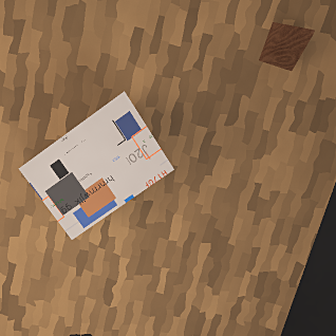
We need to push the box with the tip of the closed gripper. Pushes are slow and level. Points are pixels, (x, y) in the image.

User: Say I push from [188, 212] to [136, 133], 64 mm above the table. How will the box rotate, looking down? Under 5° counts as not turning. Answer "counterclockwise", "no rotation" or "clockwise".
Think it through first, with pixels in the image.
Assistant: In the image, it goes mostly up.
The center of mass is at [93, 166].
The push's line passes right of the center of mass.
Pushing up, right of the center of mass, turns it counterclockwise.
Answer: counterclockwise
